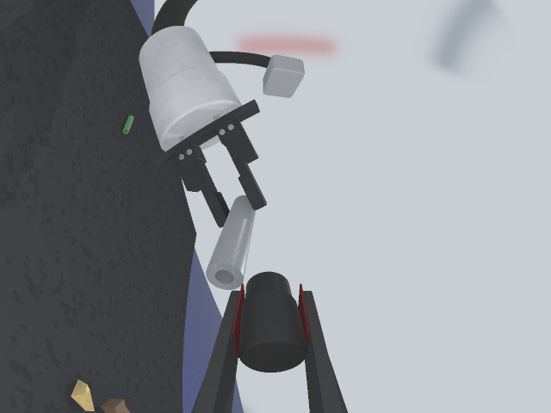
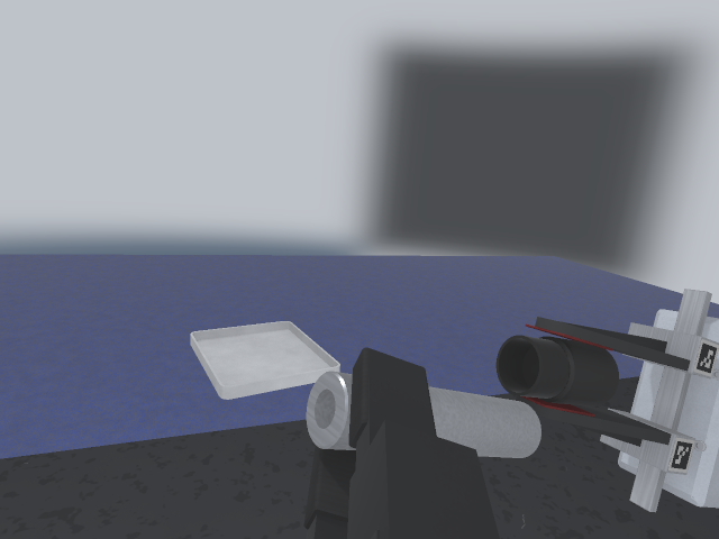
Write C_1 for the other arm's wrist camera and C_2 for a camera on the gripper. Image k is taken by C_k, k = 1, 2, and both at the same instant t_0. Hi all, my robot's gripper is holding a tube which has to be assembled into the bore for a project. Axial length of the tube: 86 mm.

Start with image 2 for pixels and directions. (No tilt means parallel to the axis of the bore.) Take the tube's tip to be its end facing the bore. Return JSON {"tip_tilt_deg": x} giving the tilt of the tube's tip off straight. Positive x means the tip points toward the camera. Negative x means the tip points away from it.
{"tip_tilt_deg": -8}
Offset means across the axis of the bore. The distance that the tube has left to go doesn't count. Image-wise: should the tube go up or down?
Up
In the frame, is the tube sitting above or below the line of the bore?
Below
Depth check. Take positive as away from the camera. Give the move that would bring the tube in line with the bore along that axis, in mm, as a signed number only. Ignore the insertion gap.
+1
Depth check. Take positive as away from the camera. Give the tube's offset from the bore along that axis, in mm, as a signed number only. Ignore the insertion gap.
-1
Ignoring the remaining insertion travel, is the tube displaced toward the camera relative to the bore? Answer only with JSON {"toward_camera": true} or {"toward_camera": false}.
{"toward_camera": true}
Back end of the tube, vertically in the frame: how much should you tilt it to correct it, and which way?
3°, down
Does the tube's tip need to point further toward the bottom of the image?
No
